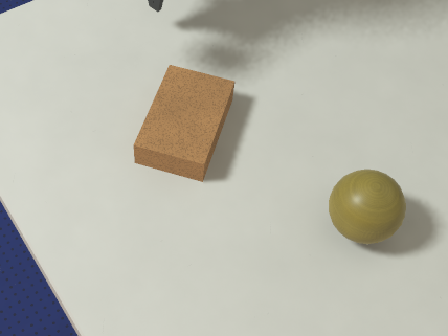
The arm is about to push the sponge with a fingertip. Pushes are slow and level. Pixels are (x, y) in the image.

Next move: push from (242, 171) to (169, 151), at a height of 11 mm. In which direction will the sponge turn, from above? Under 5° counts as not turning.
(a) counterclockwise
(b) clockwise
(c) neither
b
